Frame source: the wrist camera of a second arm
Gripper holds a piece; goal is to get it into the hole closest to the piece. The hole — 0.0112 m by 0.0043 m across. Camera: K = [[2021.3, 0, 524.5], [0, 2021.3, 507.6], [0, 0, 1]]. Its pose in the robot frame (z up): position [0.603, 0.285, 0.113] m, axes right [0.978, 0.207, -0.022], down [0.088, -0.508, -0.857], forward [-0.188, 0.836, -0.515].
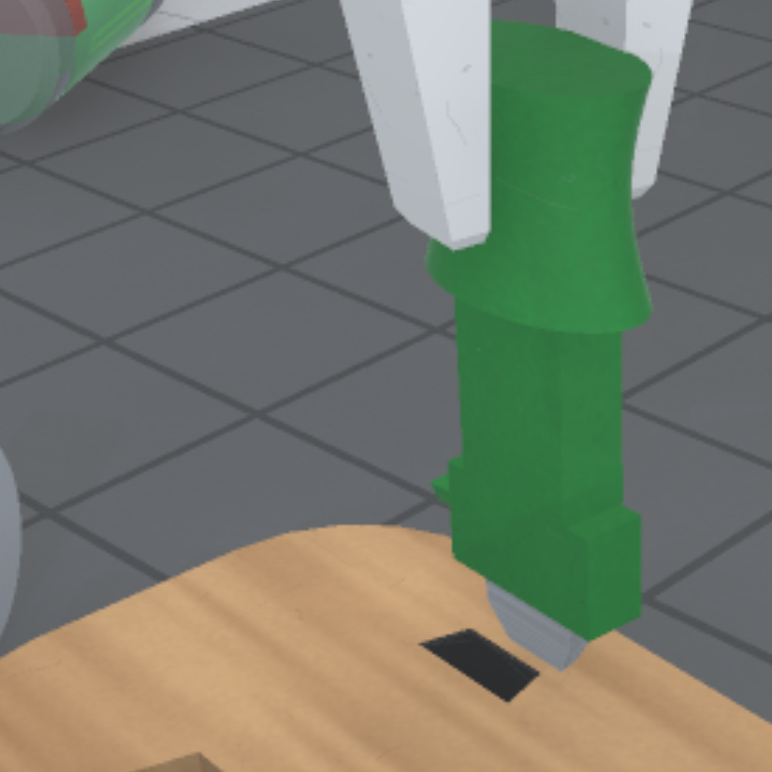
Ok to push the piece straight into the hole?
No. Move the piece 5.4 mm left. Then slide it straight in.
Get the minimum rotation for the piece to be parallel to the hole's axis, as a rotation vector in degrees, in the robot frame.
[1, 1, 0]
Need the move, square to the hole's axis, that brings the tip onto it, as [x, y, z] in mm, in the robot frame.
[-5.4, -0.8, 0.0]
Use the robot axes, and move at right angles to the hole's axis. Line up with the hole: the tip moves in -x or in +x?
-x
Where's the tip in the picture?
(546, 649)
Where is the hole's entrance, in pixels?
(483, 661)
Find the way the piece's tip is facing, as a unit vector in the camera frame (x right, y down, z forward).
[0.03, 0.87, 0.50]
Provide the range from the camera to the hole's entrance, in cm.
17.4 cm
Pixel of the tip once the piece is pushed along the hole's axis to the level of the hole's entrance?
(547, 662)
